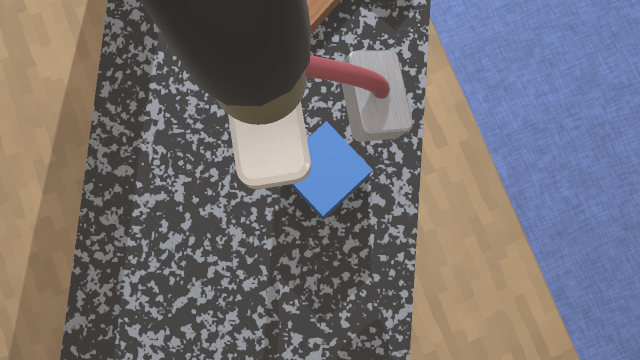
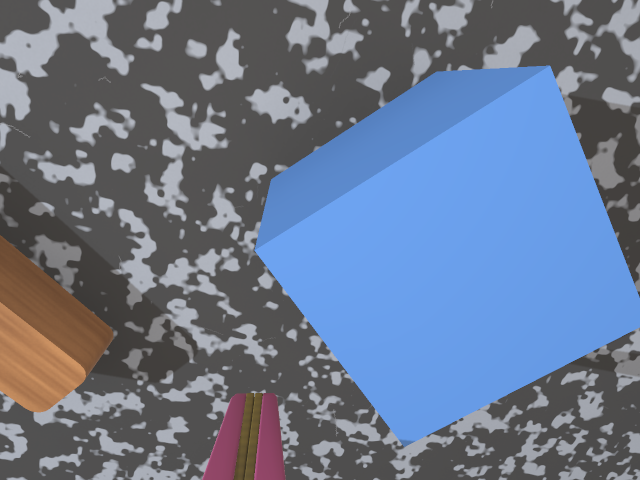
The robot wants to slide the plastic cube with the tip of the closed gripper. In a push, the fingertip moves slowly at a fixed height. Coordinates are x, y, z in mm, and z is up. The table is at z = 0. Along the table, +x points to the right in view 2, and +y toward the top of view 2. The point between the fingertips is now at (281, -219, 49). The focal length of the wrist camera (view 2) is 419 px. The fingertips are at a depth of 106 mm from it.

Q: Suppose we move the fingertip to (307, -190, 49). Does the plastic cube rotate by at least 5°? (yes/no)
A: yes

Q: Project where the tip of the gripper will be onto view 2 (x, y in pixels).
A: (358, 291)

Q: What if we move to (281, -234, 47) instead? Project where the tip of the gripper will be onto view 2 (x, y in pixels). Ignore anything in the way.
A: (258, 437)

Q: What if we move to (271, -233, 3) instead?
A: (240, 340)
